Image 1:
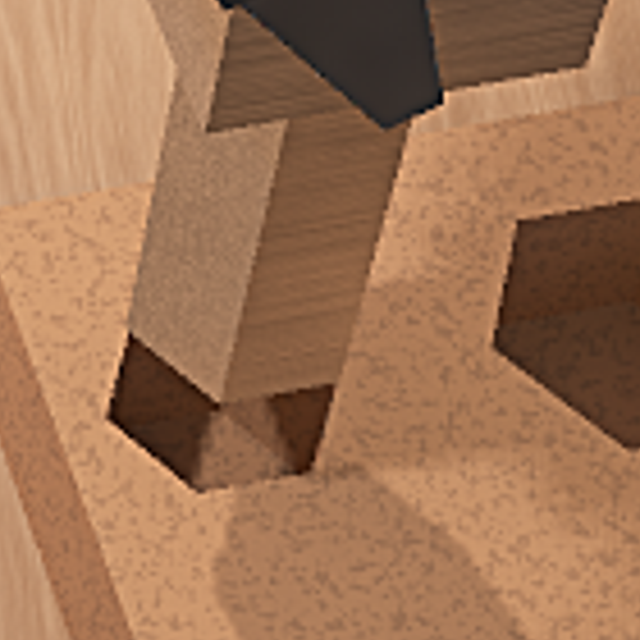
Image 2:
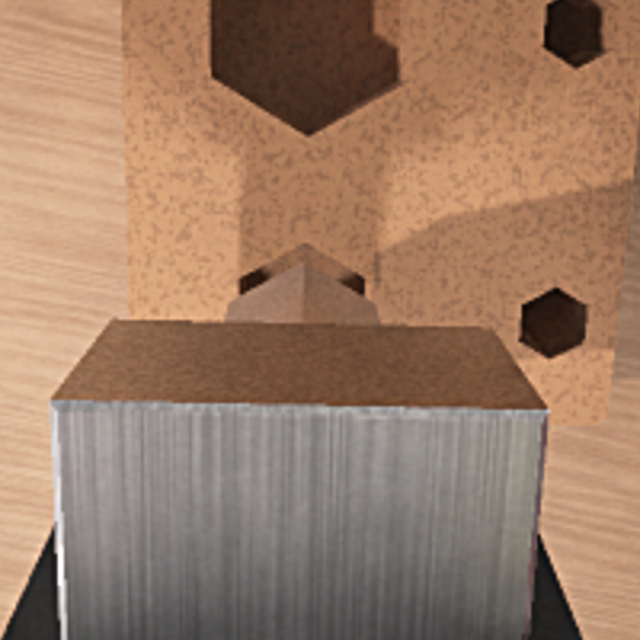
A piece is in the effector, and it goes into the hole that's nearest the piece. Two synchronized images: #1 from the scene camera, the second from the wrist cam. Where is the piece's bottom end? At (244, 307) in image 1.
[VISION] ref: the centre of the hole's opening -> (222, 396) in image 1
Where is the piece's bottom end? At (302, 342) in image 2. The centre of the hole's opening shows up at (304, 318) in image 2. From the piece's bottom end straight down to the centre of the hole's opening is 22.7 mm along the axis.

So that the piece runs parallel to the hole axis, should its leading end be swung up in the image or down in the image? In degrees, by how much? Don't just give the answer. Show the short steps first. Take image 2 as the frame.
Leading end at (302, 342)
50 mm back along its center line: (300, 424)
If it were straight, that would be at (299, 422)
The difference has a component of 1.3 px down in the image
At about 5.45 px/mm, that's 1.3 / 5.45 = 0.2 mm
Its rear end leans asin(0.2 / 50) = 0° that way
=> 0 degrees

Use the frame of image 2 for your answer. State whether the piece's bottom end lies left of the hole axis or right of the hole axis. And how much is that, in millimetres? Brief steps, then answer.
Leading end at (302, 342), hole at (304, 318)
Gap along the axis ≈ 22.7 mm
Pushed straight in, it lands at (303, 317)
Its miss has a component of 1.0 px left
Scale that way ≈ 4.07 px/mm
Offset = 1.0 / 4.07 = 0.2 mm
=> Left, 0.2 mm

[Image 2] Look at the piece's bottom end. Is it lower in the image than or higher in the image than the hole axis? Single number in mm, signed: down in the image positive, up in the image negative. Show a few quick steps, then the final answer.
Leading end at (302, 342), hole at (304, 318)
Gap along the axis ≈ 22.7 mm
Pushed straight in, it lands at (303, 317)
Its miss has a component of 0.6 px up in the image
Scale that way ≈ 3.94 px/mm
Offset = 0.6 / 3.94 = 0.2 mm
=> -0.2

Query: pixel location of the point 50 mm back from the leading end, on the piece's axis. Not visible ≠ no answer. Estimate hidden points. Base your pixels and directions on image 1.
(294, 93)

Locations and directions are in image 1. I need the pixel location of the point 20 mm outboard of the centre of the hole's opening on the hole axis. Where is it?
(241, 319)

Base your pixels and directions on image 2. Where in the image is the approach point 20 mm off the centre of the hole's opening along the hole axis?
(303, 340)

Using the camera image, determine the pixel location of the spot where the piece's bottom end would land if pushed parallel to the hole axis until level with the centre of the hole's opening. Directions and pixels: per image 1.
(222, 395)
